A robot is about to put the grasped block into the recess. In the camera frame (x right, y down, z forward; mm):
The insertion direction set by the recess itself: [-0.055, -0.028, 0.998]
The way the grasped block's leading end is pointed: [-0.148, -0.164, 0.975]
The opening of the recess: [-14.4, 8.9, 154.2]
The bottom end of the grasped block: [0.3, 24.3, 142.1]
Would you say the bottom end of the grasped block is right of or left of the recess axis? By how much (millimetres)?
13.9 mm right
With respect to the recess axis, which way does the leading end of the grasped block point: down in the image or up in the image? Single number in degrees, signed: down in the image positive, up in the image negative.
-8
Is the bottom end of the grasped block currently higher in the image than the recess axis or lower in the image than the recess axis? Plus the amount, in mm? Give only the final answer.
15.0 mm lower
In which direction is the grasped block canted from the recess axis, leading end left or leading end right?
Left
